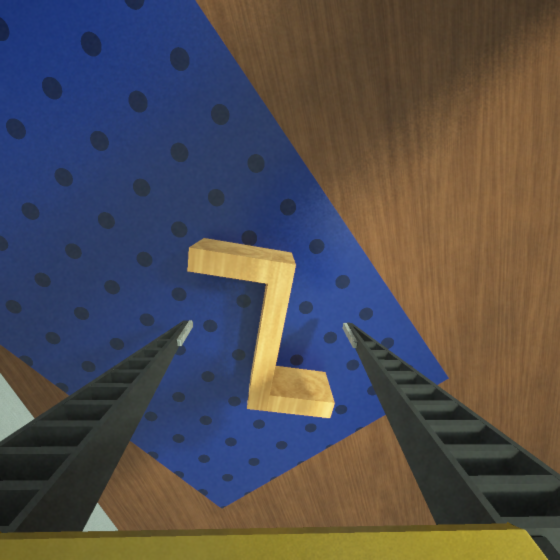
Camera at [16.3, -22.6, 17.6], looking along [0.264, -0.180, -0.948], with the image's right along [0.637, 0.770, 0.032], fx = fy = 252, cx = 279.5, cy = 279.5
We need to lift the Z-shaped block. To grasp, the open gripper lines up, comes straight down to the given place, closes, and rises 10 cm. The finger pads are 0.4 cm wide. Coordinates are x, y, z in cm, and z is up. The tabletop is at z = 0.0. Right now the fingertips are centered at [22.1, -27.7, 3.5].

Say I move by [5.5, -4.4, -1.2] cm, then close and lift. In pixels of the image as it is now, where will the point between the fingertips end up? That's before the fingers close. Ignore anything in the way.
[271, 398]

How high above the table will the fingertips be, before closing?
2.3 cm

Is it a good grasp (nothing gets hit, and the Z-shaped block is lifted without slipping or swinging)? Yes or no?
No

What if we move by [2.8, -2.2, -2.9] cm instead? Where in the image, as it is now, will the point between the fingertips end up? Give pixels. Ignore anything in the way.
[271, 346]

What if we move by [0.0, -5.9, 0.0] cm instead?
[201, 375]

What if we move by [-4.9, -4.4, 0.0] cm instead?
[161, 312]

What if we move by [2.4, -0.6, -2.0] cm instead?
[284, 337]

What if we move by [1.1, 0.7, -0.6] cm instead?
[288, 325]

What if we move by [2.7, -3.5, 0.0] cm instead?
[255, 381]
